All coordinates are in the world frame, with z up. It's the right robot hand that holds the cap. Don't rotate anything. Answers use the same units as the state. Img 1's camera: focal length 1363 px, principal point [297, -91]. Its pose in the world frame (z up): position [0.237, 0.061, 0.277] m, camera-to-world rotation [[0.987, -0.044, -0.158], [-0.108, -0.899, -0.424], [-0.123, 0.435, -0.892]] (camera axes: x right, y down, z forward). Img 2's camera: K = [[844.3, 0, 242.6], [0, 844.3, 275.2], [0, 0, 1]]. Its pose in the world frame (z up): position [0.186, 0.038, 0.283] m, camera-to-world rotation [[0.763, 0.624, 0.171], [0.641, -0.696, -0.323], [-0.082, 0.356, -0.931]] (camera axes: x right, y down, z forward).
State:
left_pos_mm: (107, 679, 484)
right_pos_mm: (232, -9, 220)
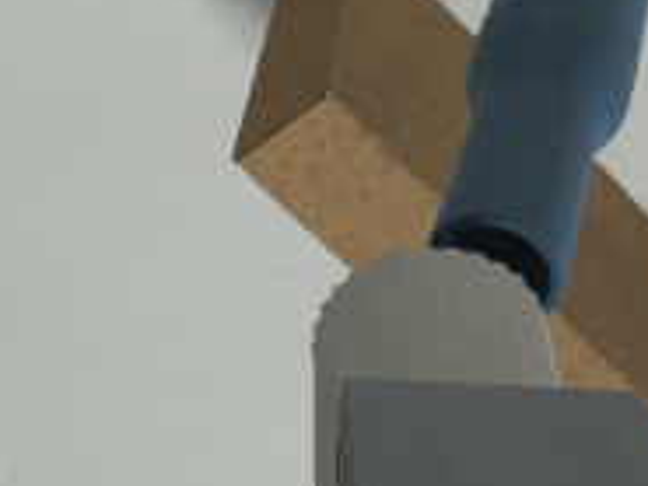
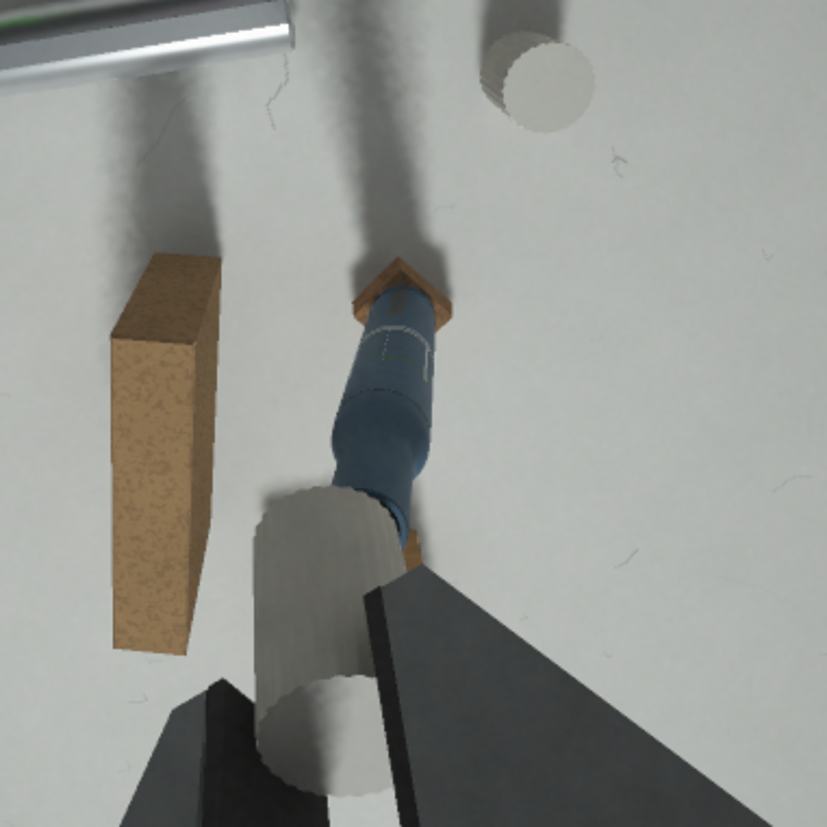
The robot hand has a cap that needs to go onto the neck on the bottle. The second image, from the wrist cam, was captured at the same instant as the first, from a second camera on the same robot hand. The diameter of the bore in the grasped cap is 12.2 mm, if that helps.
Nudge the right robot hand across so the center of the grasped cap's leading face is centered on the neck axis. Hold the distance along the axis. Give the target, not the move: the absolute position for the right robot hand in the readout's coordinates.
(236, -7, 221)
